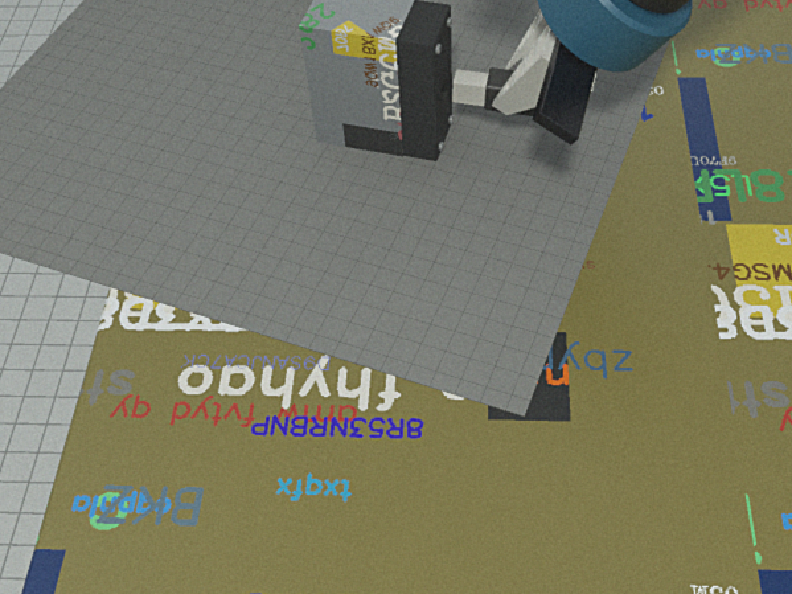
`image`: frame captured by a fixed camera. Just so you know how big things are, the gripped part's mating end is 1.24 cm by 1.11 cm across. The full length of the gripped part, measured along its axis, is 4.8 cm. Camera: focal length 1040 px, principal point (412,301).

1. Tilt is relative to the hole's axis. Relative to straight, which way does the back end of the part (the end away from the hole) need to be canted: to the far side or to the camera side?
Camera side

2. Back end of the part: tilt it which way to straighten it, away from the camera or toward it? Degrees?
Toward the camera, 6°

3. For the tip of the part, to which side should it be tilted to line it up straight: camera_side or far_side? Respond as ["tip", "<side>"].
["tip", "far_side"]

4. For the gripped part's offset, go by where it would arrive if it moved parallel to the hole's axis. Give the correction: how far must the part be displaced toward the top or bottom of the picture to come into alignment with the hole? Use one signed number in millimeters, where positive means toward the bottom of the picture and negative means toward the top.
+4.8 mm

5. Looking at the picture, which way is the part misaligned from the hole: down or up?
Up
